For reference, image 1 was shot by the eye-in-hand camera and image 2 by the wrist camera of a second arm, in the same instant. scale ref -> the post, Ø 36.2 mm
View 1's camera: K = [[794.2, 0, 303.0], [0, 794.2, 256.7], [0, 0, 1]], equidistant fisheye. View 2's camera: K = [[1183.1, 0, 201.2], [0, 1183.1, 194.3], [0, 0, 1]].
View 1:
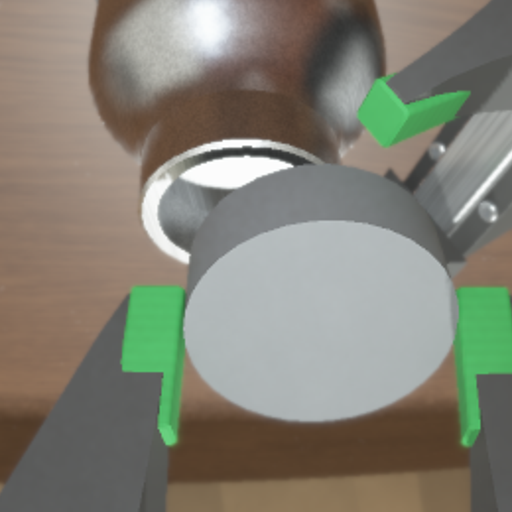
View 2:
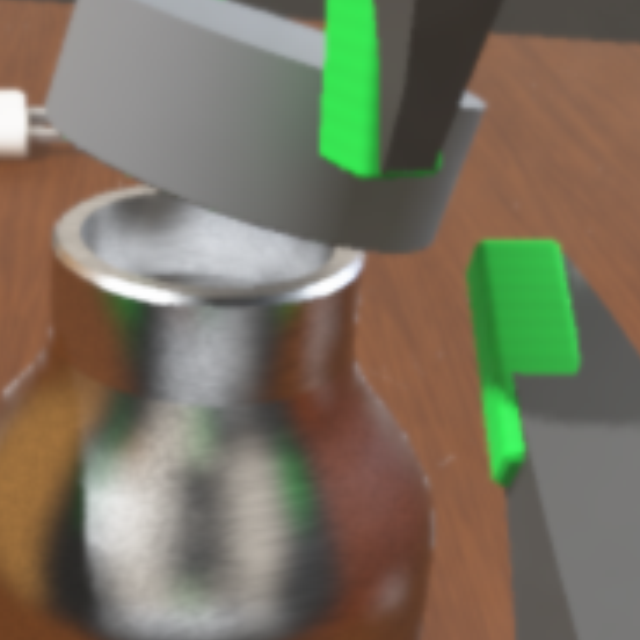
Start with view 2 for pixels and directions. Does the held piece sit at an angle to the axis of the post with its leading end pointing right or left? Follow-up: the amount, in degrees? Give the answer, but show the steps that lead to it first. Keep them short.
Leading end at (239, 170)
10 mm back along its center line: (270, 79)
If it were straight, that would be at (245, 76)
The difference has a component of 25.6 px right
At about 9.9 px/mm, that's 25.6 / 9.9 = 2.6 mm
Its rear end leans asin(2.6 / 10) = 15° that way, so its leading end points left
Answer: Left, 15 degrees

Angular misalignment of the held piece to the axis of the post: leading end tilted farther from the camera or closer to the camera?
Closer

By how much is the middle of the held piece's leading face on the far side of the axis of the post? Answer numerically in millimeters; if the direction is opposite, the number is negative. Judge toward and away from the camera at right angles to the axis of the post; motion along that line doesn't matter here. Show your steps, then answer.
View 2: leading end at (239, 170), post at (208, 233)
View 1: leading end at (315, 270), post at (242, 215)
Let g be the gap along the axis, d the offset away from view 2's camera, and s the offset to the right in view 2
s ≈ 2.9 mm
In view 2 it looks 6.7 mm out along the axis: 0.93 g + 0.37 d = 6.7
In view 1 it looks 11.5 mm across the axis (right is positive): -0.95 d + 0.31 s = 11.5
Solving: g = 11.6 mm, d = -11.2 mm
Answer: -11.2

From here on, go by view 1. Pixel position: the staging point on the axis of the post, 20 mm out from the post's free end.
(247, 314)

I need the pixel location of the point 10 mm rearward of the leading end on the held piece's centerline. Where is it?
(320, 311)

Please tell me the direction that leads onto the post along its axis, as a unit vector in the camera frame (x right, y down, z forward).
[-0.08, -0.82, 0.57]

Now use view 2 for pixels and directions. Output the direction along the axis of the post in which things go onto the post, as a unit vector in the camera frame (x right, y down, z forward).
[-0.05, 0.94, 0.34]

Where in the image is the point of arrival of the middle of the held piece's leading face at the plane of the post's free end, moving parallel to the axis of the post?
(232, 274)

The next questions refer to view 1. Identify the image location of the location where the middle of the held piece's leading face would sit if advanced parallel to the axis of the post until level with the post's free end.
(309, 215)

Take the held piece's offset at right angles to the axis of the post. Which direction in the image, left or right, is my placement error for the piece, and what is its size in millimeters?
Right, 11.5 mm

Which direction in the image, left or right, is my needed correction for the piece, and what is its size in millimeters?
Left, 11.5 mm
